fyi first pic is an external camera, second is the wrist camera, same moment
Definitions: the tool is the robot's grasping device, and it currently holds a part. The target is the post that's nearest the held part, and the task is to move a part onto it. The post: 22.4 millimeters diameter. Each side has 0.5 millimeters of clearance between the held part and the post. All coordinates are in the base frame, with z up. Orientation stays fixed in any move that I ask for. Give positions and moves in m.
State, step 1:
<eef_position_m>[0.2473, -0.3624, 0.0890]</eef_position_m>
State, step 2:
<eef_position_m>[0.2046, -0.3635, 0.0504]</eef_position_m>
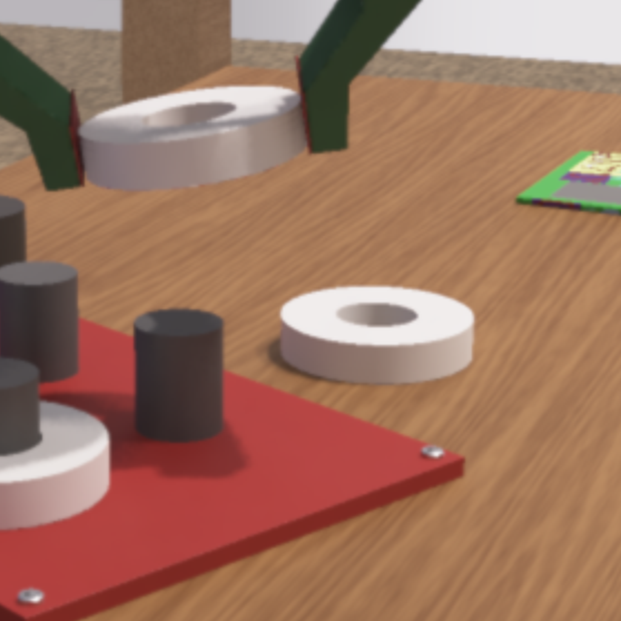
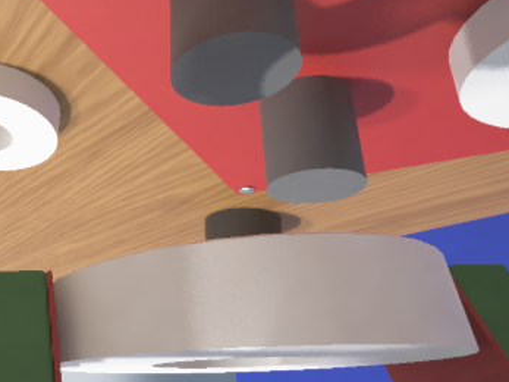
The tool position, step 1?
[0.2473, -0.3624, 0.0890]
